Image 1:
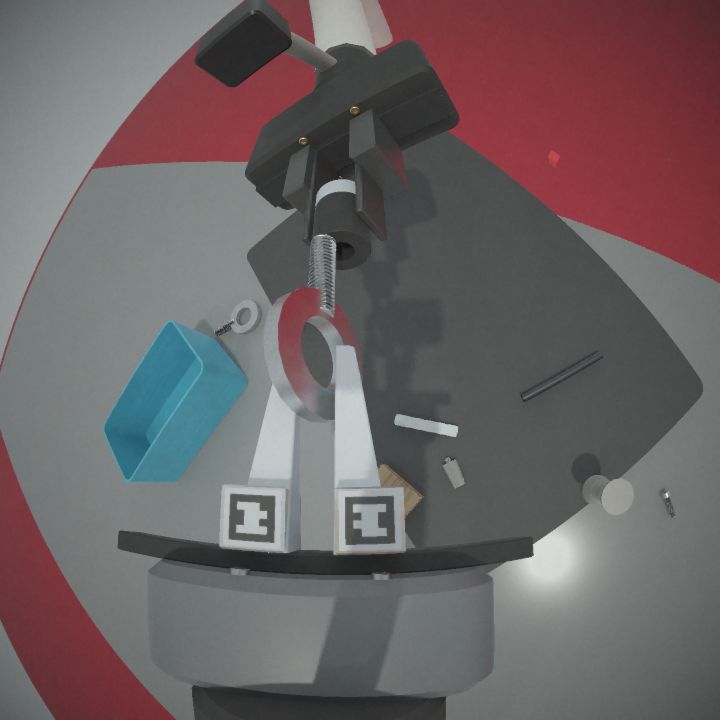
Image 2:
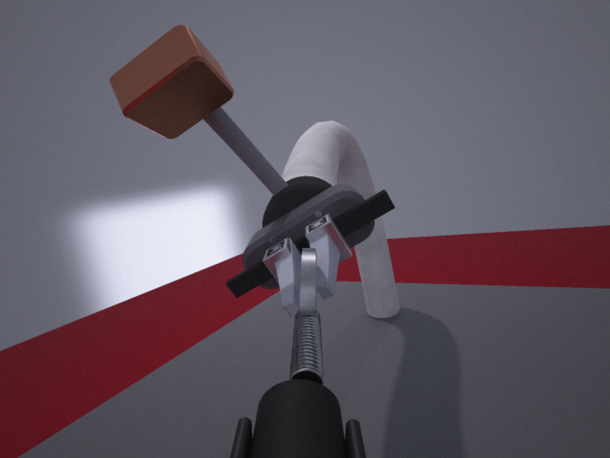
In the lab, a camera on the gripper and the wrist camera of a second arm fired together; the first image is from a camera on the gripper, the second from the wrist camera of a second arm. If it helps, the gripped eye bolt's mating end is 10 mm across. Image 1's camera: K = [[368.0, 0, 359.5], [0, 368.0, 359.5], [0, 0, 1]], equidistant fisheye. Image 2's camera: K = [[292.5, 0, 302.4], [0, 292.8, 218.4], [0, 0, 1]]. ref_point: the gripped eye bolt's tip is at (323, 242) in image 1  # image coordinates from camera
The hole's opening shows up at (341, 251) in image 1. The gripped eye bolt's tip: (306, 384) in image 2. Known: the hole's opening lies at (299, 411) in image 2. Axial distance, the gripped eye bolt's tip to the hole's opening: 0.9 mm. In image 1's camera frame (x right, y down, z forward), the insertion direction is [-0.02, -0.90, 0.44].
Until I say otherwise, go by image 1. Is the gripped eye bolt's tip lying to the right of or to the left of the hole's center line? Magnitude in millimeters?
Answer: 7 mm left
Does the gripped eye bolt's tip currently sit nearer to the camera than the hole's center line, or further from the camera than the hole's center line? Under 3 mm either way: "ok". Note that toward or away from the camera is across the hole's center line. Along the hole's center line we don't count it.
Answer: nearer
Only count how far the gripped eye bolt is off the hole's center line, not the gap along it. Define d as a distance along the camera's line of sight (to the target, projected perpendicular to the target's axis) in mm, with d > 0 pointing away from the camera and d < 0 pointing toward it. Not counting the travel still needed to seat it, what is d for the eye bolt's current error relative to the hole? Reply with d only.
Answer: -6
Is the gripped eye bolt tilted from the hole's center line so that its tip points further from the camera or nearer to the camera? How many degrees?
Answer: 2° nearer
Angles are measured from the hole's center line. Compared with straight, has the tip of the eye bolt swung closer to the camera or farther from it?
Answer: closer
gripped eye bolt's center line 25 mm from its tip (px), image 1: (320, 295)
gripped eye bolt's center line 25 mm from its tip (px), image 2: (307, 329)
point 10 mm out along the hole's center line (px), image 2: (299, 383)
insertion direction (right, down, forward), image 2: [0.00, 0.28, -0.96]
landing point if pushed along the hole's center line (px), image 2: (306, 386)
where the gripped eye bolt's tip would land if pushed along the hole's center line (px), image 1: (323, 240)
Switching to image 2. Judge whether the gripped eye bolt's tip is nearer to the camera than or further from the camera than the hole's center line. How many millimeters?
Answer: 9 mm nearer
